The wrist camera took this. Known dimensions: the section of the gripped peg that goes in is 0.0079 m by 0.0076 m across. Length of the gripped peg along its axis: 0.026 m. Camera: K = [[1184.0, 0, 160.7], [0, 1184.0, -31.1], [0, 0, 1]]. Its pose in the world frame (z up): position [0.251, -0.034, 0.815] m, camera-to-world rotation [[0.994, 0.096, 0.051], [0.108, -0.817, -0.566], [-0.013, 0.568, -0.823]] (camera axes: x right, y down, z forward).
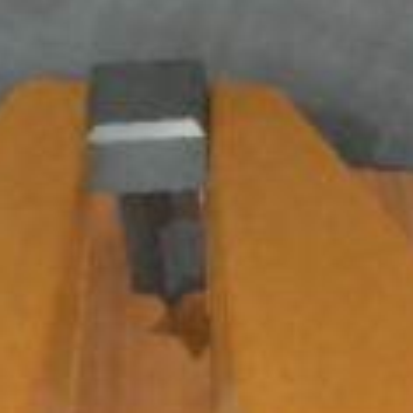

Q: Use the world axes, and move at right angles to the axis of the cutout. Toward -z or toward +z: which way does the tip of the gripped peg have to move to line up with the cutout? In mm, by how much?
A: 4.3 mm +z
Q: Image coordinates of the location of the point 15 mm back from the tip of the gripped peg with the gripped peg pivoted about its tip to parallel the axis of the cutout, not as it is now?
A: [174, 176]
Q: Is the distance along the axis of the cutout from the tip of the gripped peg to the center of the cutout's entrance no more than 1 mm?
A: yes
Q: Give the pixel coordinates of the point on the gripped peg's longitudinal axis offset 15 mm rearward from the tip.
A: [156, 176]
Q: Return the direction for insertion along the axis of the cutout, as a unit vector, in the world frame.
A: [0.09, -1.00, 0.00]
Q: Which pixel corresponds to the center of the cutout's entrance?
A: [195, 319]
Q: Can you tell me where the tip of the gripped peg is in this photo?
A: [171, 281]
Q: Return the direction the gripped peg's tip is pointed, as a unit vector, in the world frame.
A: [0.20, -0.98, 0.00]
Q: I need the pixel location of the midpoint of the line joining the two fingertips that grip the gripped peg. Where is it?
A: [150, 130]
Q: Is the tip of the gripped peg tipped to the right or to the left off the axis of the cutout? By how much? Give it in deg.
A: 7° right
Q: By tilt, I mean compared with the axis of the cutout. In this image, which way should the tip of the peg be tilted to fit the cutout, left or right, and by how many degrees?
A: Left, 7 degrees
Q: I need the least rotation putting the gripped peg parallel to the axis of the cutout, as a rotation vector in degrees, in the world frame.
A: [0, 0, -7]
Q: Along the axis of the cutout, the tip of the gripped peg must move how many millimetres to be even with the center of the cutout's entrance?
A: 0.6 mm
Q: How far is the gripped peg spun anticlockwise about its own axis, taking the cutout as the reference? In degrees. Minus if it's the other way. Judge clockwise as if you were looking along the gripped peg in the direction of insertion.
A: 0
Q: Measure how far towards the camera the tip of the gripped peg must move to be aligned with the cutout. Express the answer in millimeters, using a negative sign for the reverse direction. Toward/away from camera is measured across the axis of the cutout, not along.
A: 4.2
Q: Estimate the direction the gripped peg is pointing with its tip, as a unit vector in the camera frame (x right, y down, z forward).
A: [0.10, 0.82, 0.56]
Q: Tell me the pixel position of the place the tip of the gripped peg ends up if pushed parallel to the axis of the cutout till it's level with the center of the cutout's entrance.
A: [171, 285]
